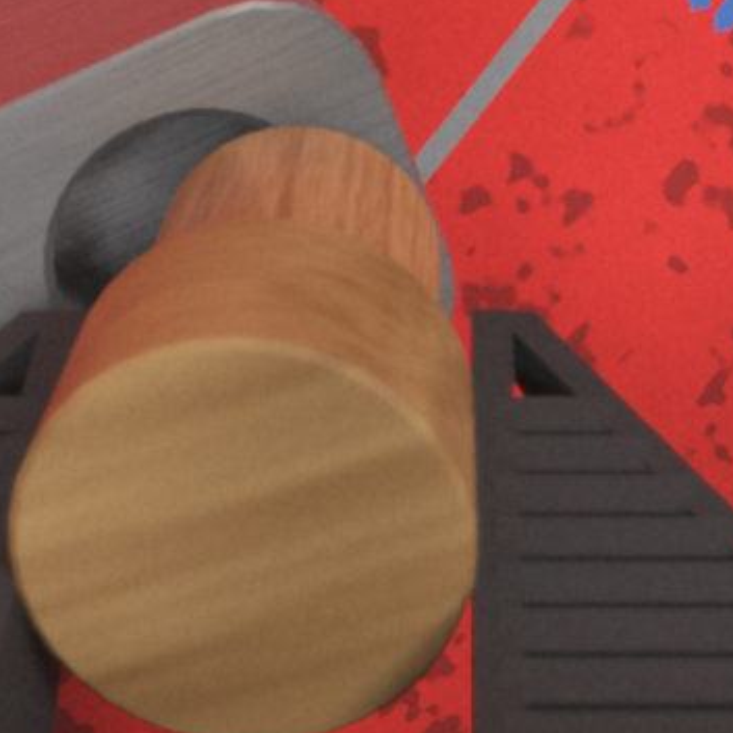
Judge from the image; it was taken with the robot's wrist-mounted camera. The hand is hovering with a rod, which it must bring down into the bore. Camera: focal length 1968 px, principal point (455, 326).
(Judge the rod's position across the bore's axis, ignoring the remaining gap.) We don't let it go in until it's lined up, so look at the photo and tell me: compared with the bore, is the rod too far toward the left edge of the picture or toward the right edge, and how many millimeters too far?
Toward the right edge, 7.2 mm
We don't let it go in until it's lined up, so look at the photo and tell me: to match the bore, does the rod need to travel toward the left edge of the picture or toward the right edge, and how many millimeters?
Toward the left edge, 7.2 mm
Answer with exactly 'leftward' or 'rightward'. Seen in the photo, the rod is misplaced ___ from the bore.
rightward
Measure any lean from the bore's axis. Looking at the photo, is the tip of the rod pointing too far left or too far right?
It's pointing too far right.
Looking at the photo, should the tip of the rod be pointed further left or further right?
It should be pointed further left.
